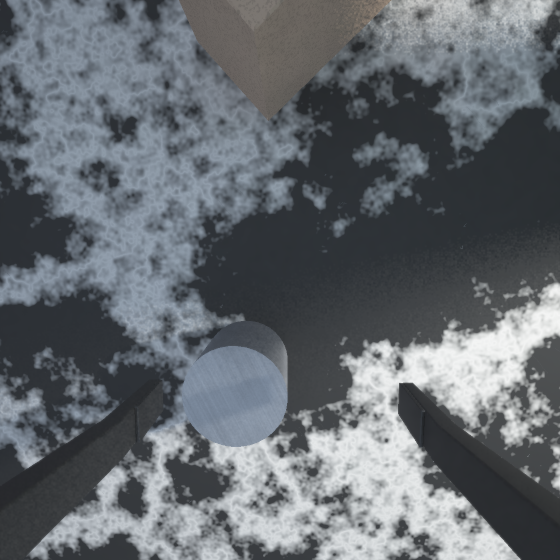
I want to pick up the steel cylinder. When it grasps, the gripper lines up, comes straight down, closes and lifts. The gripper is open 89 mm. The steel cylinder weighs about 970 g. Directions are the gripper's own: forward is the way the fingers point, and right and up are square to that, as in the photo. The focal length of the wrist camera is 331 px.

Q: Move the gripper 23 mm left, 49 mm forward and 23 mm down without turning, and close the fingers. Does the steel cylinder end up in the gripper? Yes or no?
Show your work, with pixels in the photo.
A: Open fingertips: (155, 392) and (321, 394)
Their height above the table: 46 mm
Way in: clear.
The fingers overlap it by 7 mm from their tips.
Width at the pads: 53 mm
Once gripped, the pads press on it head-on.
Weight: about 970 g
Center of mass: (241, 376), 2 mm horizontally from the middle of where it's gripped
The pads can hold that.
Answer: Yes

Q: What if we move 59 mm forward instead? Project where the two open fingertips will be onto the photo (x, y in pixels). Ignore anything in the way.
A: (202, 346) and (363, 348)

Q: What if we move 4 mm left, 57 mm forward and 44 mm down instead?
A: (196, 421) and (353, 423)

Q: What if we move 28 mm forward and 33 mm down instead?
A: (187, 433) and (375, 436)
